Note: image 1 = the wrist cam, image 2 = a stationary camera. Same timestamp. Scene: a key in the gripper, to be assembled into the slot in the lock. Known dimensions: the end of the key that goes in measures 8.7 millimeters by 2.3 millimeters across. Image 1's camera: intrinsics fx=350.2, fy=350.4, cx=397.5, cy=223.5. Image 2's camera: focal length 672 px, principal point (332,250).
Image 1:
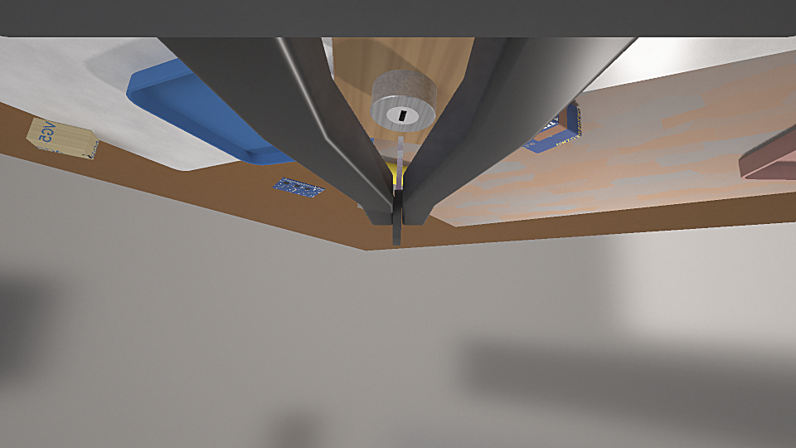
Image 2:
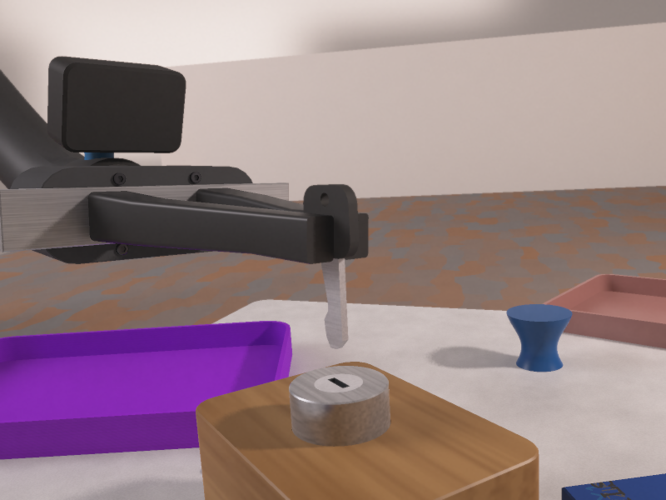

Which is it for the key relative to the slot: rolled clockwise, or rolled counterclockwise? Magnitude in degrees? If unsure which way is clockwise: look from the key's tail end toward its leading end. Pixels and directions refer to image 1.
counterclockwise, 8 degrees

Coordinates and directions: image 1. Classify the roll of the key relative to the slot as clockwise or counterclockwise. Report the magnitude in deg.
counterclockwise, 8 degrees

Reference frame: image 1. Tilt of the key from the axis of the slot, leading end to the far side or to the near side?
far side

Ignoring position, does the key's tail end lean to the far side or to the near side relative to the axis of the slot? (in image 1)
near side

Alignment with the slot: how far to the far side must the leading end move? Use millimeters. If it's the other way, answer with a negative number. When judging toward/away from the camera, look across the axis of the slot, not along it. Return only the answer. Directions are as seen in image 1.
0.0

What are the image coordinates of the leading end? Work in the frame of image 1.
(400,137)

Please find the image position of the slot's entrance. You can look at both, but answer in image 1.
(402,115)

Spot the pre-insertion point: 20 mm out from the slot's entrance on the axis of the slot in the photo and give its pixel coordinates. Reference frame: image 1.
(399,156)

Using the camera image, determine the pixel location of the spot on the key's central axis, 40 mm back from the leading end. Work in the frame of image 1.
(397,223)

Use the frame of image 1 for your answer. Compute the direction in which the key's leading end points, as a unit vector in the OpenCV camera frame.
[0.04, -0.96, 0.27]

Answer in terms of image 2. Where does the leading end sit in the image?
(336,347)

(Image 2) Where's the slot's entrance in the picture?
(338,382)

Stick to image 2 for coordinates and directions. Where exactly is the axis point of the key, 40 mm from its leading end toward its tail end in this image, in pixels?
(329,213)

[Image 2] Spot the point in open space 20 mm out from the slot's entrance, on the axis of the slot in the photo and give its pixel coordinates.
(334,318)

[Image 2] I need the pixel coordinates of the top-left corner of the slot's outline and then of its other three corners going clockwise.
(327,379), (334,377), (350,386), (342,388)

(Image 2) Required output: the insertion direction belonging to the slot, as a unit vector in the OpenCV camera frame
[0.06, 0.98, 0.18]

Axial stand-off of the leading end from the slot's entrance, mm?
11.1 mm

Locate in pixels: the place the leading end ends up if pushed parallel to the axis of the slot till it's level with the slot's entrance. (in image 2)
(338,382)

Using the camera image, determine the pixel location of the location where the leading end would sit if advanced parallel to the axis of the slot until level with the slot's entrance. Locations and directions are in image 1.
(402,115)
